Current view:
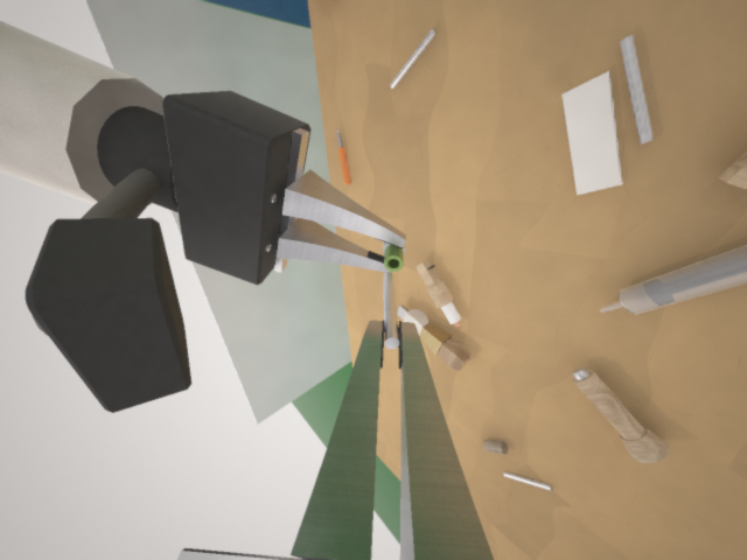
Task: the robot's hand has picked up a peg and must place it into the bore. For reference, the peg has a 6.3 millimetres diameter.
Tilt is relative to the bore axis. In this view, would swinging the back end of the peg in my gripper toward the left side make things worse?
No
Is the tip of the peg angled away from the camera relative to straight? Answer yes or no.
yes
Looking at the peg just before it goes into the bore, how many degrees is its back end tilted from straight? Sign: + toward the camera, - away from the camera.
+9.8°
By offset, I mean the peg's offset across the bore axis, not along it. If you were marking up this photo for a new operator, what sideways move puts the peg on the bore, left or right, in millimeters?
Right, 3.2 mm
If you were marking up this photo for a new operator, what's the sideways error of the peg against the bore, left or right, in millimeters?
Left, 3.2 mm
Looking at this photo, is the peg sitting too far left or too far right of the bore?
It's sitting too far left.
